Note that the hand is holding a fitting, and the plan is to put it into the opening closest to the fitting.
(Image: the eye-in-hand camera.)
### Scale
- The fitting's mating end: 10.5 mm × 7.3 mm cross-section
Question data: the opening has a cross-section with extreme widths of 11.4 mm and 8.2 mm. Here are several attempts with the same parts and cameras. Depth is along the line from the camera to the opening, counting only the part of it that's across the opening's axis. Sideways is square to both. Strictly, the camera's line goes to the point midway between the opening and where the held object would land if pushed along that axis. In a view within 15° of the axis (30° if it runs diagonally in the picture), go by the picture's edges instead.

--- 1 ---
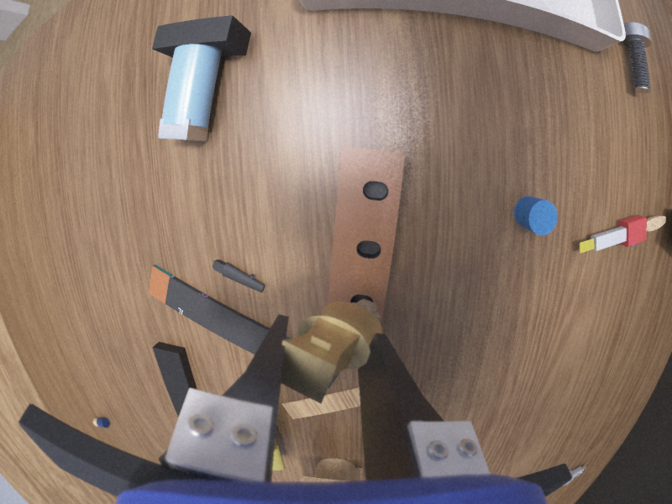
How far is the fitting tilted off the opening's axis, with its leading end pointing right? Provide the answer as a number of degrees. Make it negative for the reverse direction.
12

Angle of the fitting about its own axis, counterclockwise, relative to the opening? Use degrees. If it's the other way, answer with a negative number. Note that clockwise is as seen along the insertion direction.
-11

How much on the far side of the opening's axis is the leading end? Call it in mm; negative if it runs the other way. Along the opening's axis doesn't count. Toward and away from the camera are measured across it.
-2.7
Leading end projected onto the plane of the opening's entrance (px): (368, 298)
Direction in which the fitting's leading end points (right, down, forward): [0.32, -0.06, 0.95]
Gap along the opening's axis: 10.2 mm

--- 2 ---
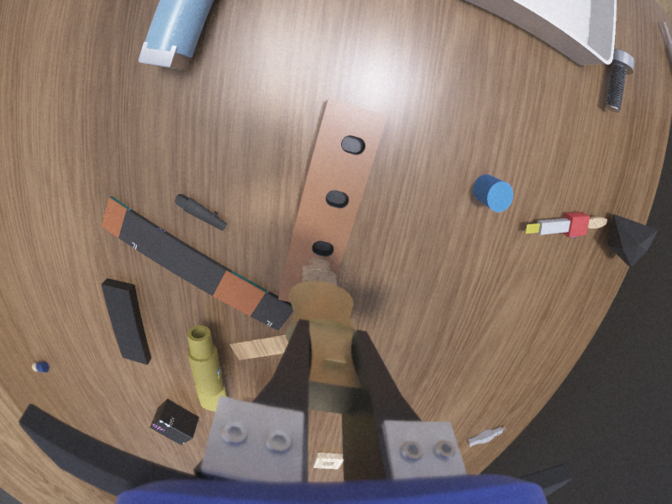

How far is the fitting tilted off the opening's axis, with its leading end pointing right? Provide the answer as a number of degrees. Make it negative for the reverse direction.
-2

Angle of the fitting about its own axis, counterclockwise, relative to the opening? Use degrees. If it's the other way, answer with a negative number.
-4

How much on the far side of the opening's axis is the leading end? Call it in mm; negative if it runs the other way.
-3.0
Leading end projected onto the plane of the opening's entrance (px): (319, 243)
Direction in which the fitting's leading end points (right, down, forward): [-0.08, -0.44, 0.89]
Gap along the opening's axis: 23.8 mm

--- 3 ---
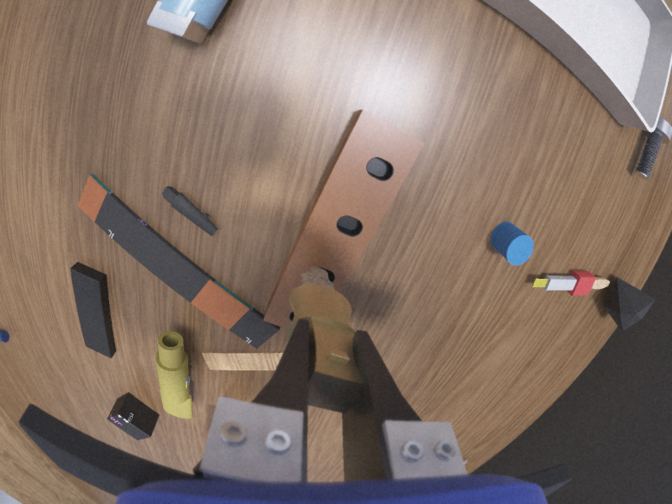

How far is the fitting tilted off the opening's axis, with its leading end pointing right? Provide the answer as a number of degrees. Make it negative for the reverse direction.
-4

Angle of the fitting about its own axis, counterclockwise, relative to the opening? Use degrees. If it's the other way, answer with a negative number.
-1

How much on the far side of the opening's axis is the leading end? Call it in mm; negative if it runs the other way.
-2.2
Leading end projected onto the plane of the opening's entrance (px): (317, 272)
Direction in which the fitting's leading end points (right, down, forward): [-0.10, -0.36, 0.93]
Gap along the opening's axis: 1.6 mm

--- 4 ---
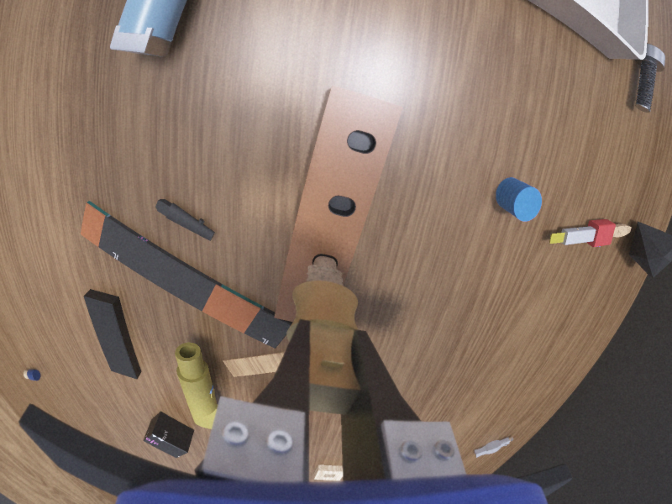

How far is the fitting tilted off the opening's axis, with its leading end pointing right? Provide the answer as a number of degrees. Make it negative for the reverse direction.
0

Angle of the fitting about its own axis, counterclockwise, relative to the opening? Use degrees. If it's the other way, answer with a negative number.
0

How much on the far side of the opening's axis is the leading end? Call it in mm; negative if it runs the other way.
0.0
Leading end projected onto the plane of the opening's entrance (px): (325, 263)
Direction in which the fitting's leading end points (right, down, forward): [-0.04, -0.46, 0.89]
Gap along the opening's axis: 0.4 mm

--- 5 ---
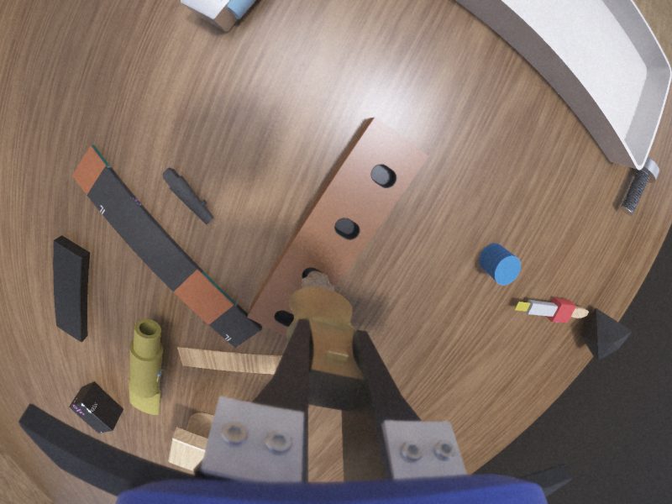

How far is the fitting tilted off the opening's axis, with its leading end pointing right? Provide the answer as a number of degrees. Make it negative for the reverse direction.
-2

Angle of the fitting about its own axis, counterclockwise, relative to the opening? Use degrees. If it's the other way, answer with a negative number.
12

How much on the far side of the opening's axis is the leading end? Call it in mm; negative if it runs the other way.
0.1
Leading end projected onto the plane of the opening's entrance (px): (317, 277)
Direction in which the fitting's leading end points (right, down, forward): [-0.10, -0.32, 0.94]
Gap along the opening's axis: 1.0 mm

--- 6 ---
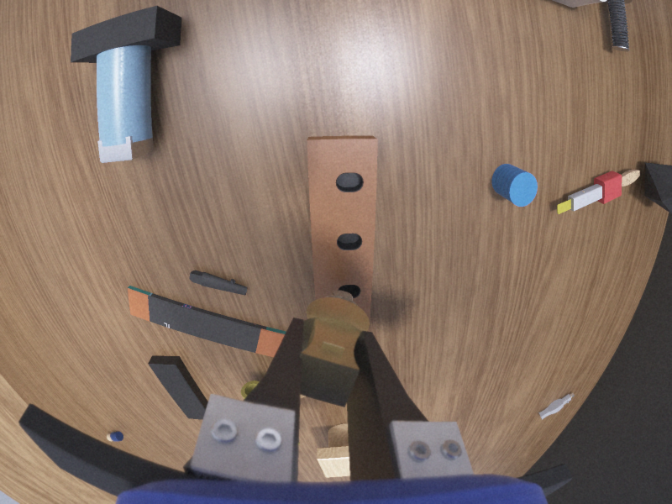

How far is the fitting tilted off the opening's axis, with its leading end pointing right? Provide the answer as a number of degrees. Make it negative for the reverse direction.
5

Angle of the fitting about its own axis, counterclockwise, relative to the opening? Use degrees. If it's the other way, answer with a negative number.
-17

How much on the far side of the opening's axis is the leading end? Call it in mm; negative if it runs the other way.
-3.2
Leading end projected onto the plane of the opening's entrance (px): (341, 287)
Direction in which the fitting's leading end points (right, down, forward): [0.08, -0.14, 0.99]
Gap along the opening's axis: 8.9 mm

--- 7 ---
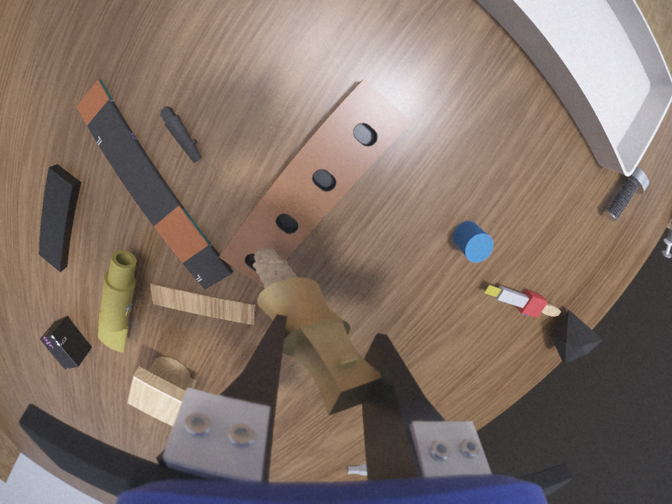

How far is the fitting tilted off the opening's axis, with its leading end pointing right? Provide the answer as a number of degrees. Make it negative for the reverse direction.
-29

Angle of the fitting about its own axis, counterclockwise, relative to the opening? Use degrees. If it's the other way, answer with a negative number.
25

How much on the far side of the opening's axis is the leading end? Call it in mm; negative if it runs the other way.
7.8
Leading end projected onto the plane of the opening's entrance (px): (272, 234)
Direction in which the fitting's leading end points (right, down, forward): [-0.49, -0.52, 0.70]
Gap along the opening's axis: 22.5 mm

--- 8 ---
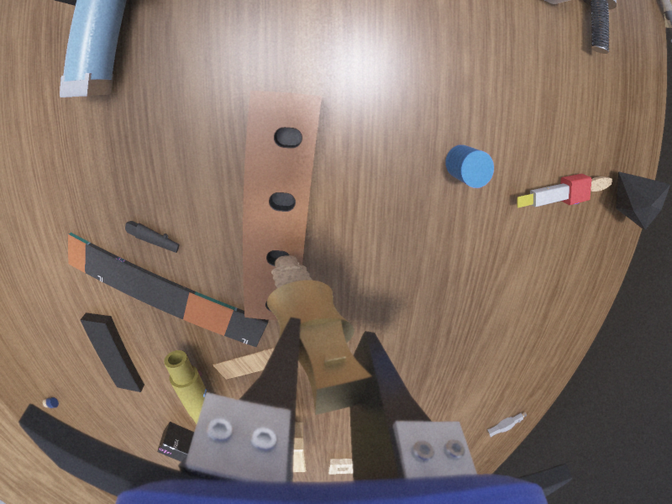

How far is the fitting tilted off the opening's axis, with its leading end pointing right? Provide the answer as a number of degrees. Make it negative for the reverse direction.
-15

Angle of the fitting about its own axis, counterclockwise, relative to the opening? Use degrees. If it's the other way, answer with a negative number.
3

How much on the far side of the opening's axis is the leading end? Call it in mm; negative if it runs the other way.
-3.0
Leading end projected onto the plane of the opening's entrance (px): (287, 254)
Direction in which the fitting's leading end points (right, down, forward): [-0.33, -0.45, 0.83]
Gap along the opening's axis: 7.6 mm
